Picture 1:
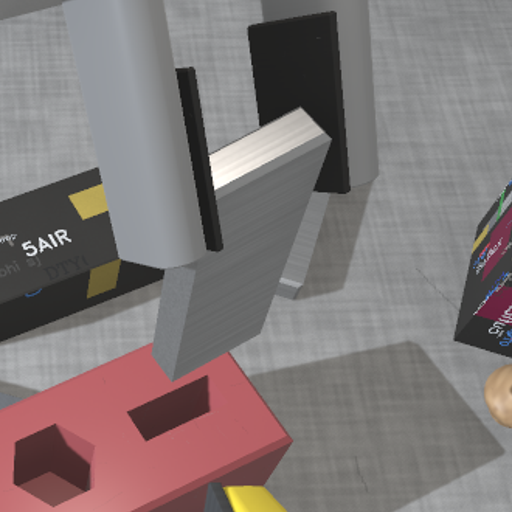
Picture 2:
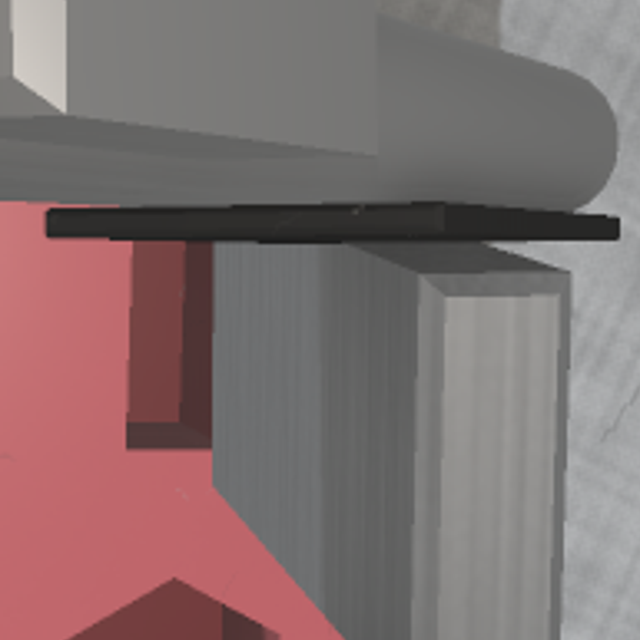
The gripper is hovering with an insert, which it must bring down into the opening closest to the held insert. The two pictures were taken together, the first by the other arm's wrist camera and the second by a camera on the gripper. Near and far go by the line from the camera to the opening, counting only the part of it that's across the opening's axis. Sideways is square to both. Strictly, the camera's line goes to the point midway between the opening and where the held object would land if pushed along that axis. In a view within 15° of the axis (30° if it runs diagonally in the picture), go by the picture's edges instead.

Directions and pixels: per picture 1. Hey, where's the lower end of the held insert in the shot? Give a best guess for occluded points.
(204, 346)

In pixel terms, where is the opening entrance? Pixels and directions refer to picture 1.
(177, 407)

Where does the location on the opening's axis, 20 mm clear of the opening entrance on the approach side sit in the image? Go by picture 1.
(192, 368)

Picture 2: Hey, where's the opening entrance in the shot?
(182, 318)

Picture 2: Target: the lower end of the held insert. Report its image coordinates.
(263, 336)

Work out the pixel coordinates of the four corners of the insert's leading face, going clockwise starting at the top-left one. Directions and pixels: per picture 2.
(225, 203), (303, 203), (299, 464), (223, 468)

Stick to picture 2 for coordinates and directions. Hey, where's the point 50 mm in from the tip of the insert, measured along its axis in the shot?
(425, 447)

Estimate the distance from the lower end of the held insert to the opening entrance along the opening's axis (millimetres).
32 mm

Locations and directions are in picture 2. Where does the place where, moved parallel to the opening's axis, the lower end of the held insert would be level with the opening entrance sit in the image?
(197, 318)

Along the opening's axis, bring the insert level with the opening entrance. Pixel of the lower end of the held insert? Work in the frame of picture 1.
(180, 411)

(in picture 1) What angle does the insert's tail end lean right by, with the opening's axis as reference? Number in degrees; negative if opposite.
-3

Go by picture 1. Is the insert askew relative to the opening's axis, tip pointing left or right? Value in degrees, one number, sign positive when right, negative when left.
+3

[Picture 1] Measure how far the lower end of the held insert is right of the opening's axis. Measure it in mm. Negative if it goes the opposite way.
+1

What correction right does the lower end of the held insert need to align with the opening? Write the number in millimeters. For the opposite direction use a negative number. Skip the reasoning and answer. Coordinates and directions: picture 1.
-1

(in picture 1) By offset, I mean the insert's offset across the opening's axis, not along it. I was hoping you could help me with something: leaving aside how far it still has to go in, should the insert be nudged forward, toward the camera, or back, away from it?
back

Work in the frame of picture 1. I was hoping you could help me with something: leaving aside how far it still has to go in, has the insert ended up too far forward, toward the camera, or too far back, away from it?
forward

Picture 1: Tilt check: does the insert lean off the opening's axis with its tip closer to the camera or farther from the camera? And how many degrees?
farther, 4°

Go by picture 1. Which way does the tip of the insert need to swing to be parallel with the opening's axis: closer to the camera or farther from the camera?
closer

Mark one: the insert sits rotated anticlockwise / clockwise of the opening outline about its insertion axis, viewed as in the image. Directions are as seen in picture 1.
anticlockwise
